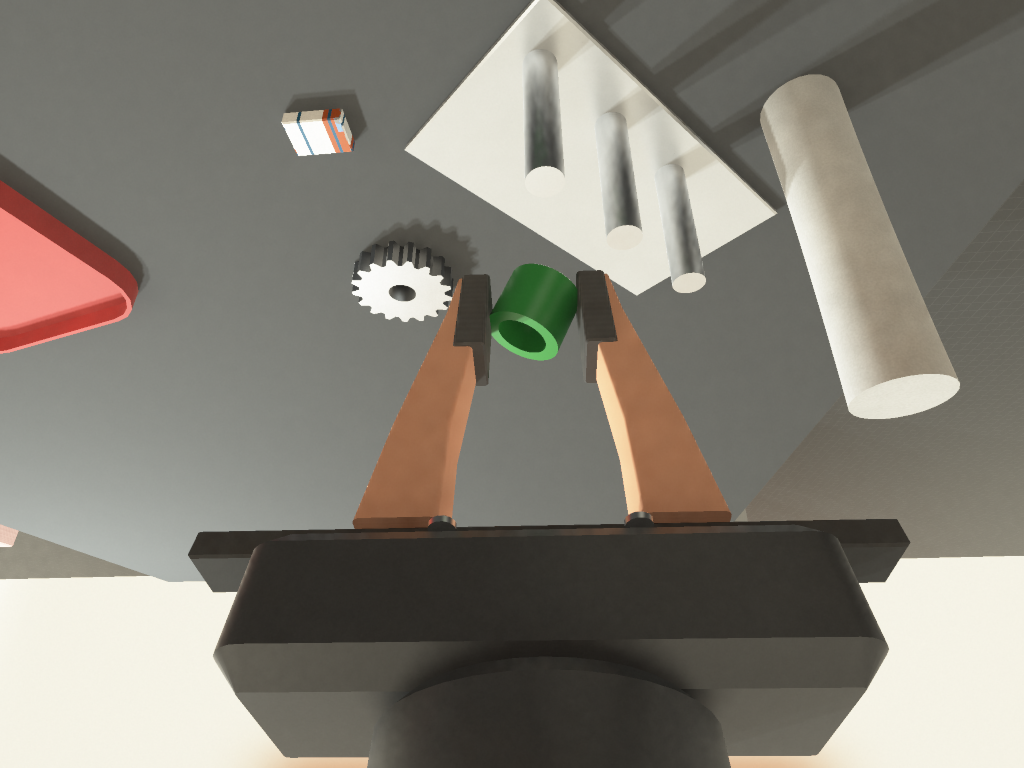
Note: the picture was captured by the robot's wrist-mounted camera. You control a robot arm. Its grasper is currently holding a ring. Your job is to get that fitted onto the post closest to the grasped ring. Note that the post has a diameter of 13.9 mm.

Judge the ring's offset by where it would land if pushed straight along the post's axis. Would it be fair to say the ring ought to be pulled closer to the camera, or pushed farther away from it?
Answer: pushed
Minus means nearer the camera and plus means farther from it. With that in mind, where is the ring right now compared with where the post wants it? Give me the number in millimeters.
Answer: -2 mm
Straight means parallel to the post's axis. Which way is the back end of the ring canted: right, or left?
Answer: It's canted left.
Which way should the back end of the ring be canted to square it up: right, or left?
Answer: It should be canted right.
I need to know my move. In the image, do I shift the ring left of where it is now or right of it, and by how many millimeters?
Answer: Right of it, 1 mm
